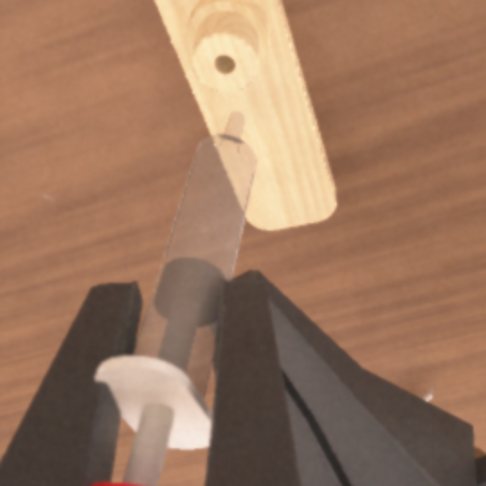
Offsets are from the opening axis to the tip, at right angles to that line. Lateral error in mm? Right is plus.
3.8 mm
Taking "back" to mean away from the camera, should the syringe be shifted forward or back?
forward
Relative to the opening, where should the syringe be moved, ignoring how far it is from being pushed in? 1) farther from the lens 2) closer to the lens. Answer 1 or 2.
2
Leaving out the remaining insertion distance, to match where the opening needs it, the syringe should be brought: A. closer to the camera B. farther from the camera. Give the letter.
A
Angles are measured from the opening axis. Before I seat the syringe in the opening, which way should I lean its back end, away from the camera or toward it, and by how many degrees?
Toward the camera, by 6 degrees.
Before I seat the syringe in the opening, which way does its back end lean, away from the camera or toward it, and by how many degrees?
Away from the camera, by 6 degrees.
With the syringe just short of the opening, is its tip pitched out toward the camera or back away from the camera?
Out toward the camera
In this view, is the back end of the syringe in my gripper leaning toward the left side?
Yes
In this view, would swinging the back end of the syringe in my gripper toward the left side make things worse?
Yes
